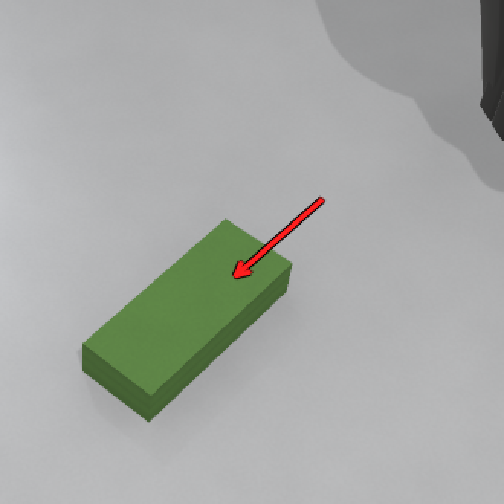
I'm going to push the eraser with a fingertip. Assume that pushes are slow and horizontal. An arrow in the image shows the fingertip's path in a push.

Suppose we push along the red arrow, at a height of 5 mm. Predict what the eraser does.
It slides along with almost no turn.
